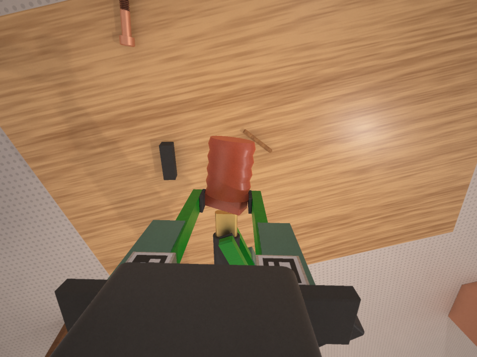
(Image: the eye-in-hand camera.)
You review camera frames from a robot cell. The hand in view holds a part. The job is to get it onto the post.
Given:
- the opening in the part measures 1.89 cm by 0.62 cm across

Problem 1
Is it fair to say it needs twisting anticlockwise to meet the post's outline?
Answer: Yes
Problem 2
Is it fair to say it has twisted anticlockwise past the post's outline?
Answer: No
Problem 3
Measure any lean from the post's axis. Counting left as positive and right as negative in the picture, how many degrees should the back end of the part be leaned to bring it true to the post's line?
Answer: 5.4°
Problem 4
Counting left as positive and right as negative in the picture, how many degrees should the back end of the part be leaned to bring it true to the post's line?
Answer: 5.4°
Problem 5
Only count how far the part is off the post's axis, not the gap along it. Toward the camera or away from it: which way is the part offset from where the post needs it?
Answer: Toward
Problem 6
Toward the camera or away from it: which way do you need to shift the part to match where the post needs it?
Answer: Away
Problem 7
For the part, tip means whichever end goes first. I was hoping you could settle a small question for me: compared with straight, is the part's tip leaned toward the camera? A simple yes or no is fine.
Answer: Yes
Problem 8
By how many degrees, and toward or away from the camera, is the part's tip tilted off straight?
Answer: 8.5 degrees, toward the camera.
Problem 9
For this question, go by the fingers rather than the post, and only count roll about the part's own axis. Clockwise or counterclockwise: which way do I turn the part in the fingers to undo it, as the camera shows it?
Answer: counterclockwise
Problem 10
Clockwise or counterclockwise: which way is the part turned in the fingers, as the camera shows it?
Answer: clockwise
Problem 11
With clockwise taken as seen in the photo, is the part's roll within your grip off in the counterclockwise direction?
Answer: No
